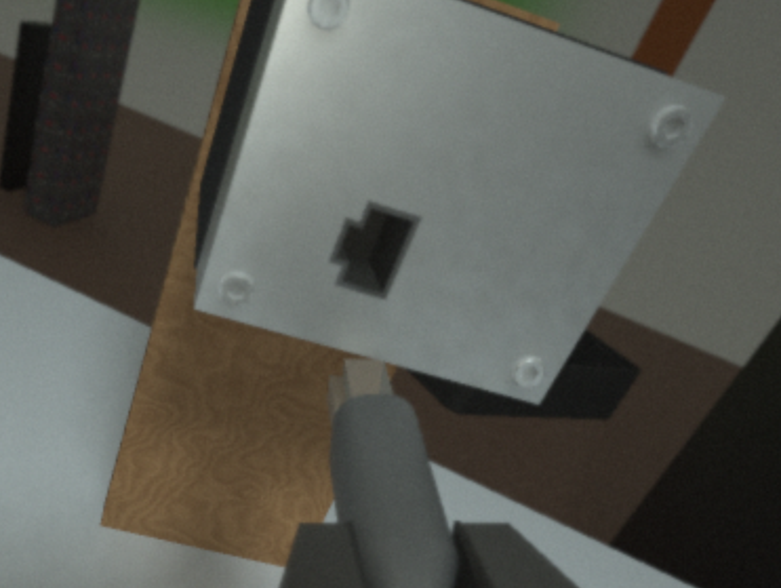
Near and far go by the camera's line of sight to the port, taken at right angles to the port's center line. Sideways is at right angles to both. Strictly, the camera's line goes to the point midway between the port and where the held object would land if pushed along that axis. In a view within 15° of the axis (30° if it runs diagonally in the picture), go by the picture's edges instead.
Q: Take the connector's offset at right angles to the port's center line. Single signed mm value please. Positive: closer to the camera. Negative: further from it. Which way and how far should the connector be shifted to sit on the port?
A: 21.7

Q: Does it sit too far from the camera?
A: Yes.

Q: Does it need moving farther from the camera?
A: No.

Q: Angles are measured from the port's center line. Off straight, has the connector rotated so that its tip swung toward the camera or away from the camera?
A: Toward the camera

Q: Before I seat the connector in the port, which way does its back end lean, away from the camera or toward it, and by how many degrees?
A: Away from the camera, by 2 degrees.

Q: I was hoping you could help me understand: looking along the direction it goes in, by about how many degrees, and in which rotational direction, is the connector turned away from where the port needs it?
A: 17° counterclockwise

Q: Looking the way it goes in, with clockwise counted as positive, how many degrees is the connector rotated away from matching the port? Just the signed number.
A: -17

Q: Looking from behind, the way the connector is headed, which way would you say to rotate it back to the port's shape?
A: Clockwise.

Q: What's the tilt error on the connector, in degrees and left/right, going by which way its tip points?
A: 3° right

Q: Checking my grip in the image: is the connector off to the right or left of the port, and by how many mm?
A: Left, 9.9 mm
